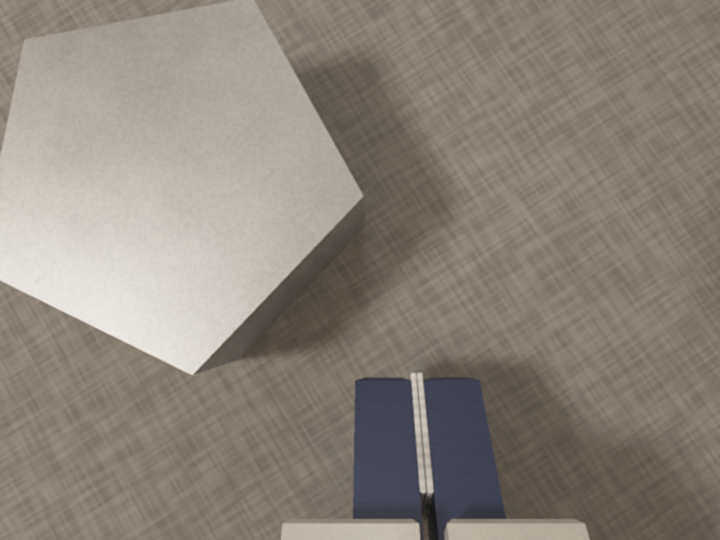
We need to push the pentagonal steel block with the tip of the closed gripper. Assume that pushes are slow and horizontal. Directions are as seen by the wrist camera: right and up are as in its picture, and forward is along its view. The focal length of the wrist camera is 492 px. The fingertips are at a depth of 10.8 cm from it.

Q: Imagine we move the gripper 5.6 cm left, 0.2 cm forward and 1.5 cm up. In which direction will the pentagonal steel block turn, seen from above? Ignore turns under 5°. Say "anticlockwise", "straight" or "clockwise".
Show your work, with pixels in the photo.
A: The push goes from (414, 390) to (164, 320).
In the photo, it goes mostly left.
The center of mass is at (191, 192).
The push's line passes below the center of mass.
Pushing left, below the center of mass, turns it clockwise.
Answer: clockwise
